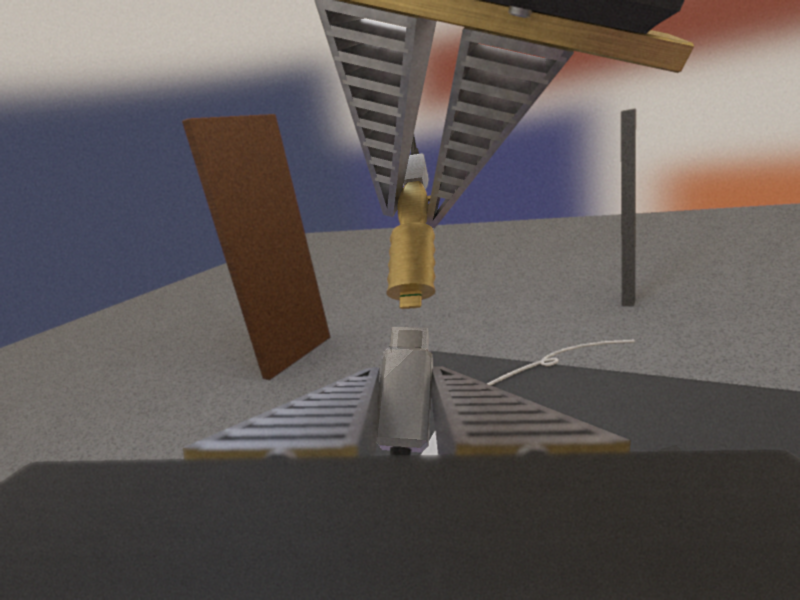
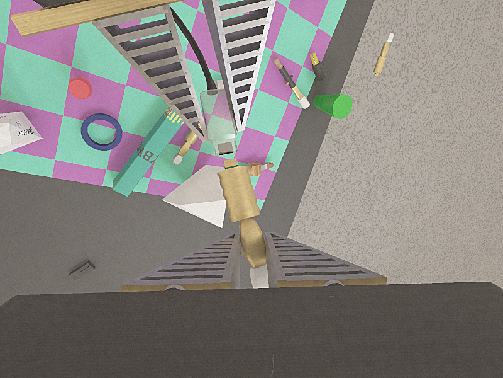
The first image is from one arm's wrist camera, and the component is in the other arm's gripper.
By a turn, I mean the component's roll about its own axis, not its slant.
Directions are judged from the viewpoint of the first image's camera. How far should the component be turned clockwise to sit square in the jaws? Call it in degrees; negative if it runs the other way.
15.3
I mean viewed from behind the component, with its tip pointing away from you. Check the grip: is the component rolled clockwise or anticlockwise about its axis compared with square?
Clockwise
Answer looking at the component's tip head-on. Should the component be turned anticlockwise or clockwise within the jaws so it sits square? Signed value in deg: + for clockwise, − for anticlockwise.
15.3
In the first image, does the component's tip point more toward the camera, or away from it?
Toward
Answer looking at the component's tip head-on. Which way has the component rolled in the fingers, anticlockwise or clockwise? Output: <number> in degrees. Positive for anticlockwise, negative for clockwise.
15.3
